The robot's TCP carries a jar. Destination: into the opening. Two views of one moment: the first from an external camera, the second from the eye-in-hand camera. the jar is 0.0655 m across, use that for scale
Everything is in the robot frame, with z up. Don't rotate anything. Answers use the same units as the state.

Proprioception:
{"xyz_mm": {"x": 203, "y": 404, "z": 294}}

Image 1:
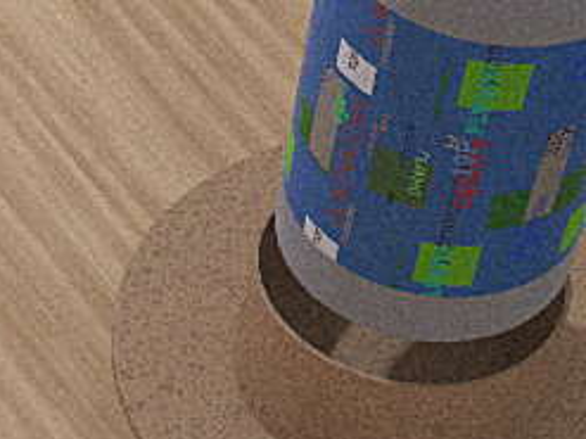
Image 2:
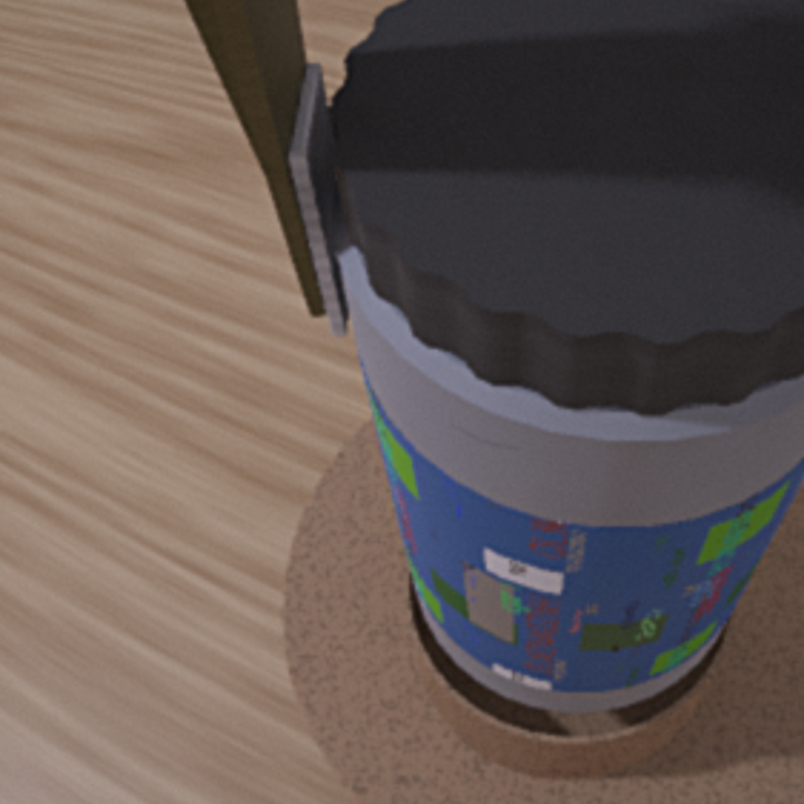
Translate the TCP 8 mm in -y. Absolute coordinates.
{"x": 203, "y": 396, "z": 294}
